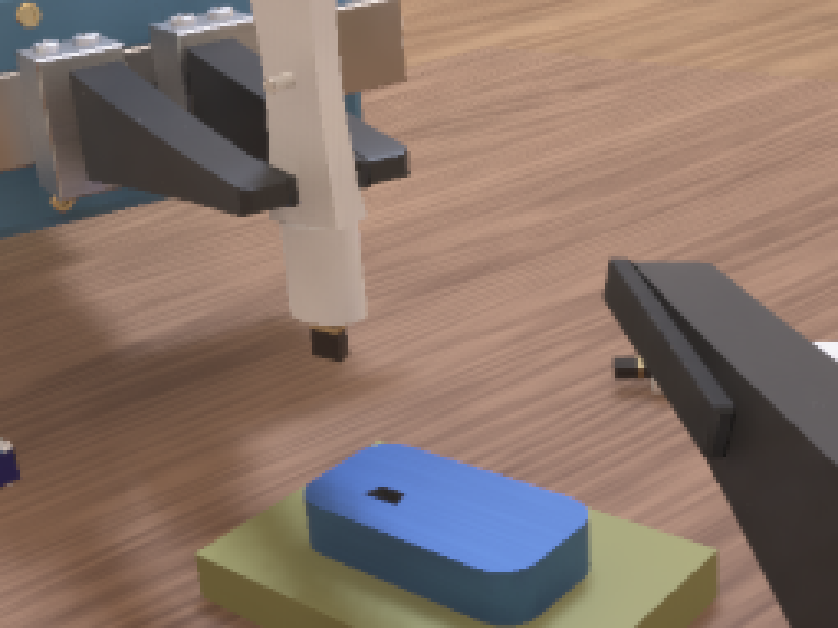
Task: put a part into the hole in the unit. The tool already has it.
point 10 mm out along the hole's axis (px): (381, 438)
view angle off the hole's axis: 60°
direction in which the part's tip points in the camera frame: [0.14, 0.93, 0.34]
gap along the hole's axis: 24.4 mm
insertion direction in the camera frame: [0.14, 0.93, 0.34]
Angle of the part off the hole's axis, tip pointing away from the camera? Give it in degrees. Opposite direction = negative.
0
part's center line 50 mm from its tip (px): (296, 27)
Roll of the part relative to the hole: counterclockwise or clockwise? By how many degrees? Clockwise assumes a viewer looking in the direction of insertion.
Unclear from this view: somewhere between 9° clockwise and 32° counterclockwise. A closer look or another angle would help.
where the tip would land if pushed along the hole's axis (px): (349, 496)
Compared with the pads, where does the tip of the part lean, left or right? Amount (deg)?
0°
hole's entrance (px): (386, 494)
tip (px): (333, 356)
